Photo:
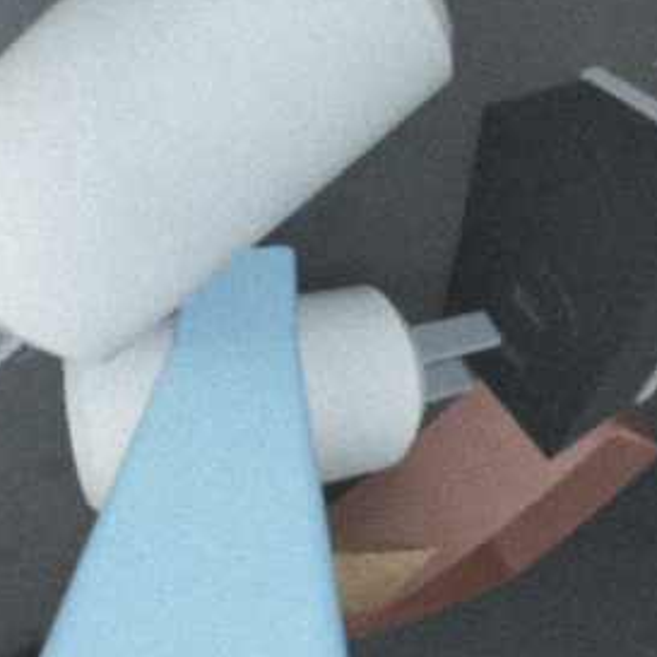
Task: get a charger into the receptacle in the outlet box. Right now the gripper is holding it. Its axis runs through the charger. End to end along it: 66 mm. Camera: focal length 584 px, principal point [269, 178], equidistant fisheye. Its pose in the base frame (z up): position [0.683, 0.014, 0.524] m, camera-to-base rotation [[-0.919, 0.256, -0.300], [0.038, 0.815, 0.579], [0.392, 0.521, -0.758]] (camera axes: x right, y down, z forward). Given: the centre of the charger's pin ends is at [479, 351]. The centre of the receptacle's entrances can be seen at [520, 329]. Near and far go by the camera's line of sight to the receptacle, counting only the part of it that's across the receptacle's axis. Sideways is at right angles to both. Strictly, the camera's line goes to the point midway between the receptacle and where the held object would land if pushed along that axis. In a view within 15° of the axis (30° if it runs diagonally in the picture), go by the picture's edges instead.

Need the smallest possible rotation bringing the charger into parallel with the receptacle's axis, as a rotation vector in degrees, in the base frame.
[0, -7, 8]
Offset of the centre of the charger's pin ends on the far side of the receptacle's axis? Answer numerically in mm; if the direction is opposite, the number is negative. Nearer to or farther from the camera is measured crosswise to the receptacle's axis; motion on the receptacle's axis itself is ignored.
+1.0
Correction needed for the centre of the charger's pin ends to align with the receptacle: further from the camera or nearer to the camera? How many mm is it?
1.0 mm nearer
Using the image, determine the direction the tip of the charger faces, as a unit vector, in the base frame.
[-0.98, 0.14, 0.12]
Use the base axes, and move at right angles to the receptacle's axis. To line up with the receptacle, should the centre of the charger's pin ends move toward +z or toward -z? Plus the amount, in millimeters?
0.5 mm +z
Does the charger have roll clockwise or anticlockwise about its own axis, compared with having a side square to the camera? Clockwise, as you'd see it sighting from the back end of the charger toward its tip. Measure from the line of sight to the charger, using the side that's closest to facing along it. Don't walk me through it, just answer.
Anticlockwise
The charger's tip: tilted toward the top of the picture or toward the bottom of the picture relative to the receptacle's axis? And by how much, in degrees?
10° down
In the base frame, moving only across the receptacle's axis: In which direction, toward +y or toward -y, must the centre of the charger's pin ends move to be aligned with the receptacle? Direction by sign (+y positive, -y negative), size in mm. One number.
-0.9
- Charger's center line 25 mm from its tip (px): [348, 382]
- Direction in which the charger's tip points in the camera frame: [0.96, -0.07, 0.28]
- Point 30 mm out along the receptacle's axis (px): [379, 398]
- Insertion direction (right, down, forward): [0.92, -0.26, 0.30]
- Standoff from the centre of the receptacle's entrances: 9.2 mm
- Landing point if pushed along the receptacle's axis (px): [517, 331]
